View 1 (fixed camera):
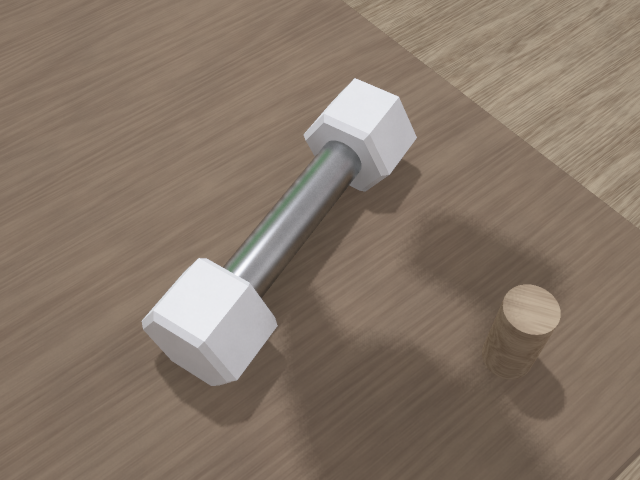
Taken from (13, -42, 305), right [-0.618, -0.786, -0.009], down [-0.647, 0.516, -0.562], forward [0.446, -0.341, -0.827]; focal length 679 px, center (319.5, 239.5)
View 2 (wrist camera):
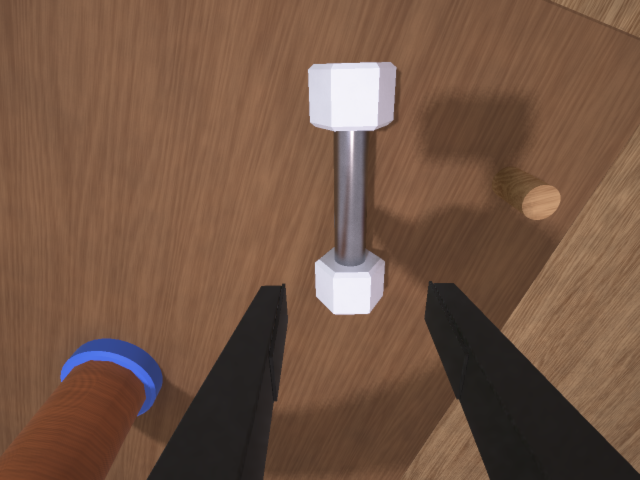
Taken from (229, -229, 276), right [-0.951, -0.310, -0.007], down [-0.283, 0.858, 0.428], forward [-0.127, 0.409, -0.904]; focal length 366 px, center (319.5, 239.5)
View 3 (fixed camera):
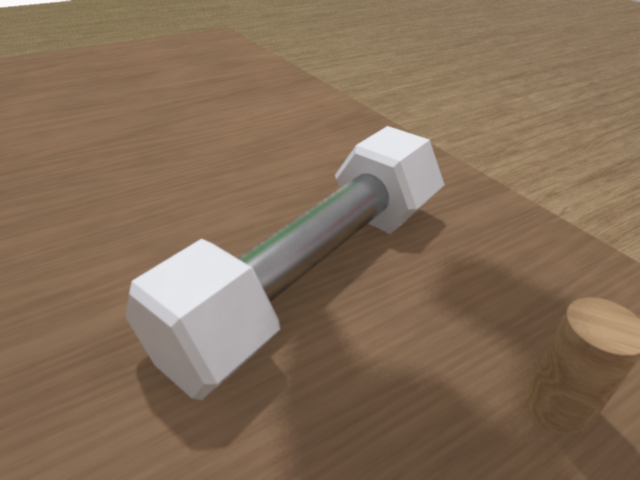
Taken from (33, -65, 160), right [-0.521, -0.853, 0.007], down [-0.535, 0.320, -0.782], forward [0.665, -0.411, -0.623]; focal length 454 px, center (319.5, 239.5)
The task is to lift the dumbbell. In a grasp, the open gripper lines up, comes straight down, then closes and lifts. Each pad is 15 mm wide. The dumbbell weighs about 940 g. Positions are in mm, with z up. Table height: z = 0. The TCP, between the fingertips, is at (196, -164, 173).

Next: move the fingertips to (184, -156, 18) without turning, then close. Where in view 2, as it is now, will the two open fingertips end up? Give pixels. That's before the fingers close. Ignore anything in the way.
(318, 192) and (382, 191)

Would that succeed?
Yes.
